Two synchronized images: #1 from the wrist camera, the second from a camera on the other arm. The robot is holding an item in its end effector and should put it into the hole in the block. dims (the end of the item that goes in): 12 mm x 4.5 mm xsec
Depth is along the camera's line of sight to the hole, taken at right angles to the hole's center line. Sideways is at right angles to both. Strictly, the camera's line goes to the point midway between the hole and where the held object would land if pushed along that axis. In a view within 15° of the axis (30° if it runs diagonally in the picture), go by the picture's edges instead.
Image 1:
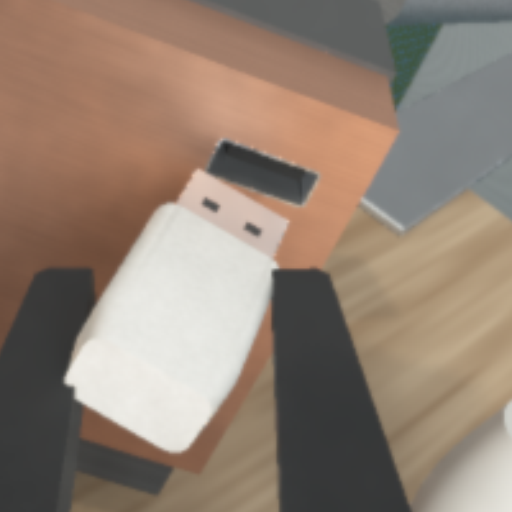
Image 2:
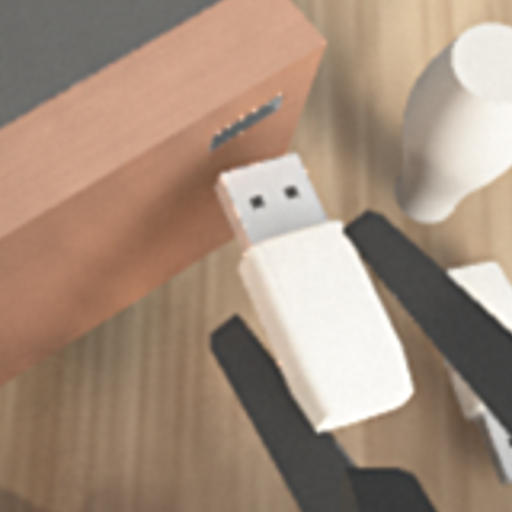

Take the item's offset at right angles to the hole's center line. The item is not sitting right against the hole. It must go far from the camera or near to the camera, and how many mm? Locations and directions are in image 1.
Near to the camera, by 1 mm.

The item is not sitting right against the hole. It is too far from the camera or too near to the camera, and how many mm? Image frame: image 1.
Too far from the camera, by 1 mm.

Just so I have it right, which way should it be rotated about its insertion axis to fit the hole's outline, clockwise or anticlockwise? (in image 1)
Anticlockwise

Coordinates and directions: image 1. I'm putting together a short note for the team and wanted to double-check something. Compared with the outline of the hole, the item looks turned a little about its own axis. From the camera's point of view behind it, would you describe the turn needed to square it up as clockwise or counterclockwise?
Counterclockwise

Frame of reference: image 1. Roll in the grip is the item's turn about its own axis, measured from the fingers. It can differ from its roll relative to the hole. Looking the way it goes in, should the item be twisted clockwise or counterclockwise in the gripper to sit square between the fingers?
It should be twisted counterclockwise in the gripper.

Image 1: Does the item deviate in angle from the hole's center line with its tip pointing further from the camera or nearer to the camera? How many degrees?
Further, 6°

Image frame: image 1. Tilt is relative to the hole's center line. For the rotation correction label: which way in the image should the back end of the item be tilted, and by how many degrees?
Right, 14°

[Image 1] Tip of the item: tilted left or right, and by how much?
Right by 14°

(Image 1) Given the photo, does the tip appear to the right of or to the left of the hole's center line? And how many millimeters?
Left, 3 mm

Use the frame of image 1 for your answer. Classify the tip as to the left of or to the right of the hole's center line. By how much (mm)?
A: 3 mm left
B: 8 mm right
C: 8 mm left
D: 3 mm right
A

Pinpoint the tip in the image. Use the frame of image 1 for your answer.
[235, 208]

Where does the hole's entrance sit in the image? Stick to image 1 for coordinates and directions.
[262, 173]

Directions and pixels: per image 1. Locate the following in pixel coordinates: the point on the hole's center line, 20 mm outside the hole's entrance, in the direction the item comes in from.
[266, 275]

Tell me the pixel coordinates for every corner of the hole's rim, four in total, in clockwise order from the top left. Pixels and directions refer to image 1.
[222, 139], [319, 174], [302, 206], [206, 172]

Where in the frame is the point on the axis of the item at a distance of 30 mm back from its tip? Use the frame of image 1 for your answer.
[159, 353]

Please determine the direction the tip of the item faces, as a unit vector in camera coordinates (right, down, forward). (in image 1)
[0.24, -0.29, 0.93]

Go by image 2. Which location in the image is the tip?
[255, 169]

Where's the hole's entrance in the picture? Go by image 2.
[246, 122]

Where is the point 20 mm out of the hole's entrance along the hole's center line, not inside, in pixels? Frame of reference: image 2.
[334, 229]

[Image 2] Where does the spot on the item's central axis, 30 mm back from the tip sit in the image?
[342, 360]

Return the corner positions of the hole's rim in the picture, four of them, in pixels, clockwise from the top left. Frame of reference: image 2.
[214, 135], [282, 93], [277, 109], [209, 150]

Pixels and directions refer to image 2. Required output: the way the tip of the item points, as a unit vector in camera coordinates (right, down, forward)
[-0.32, -0.83, 0.45]

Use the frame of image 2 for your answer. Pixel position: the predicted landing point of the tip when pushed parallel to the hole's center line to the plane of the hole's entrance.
[229, 138]

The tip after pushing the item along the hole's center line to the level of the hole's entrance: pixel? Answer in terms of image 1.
[234, 179]

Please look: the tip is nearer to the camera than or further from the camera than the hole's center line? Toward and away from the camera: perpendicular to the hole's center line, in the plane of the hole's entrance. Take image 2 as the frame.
Further

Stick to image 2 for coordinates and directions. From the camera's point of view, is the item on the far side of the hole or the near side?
The far side

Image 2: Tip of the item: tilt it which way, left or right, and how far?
14° to the left

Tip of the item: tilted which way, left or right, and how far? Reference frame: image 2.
14° to the right
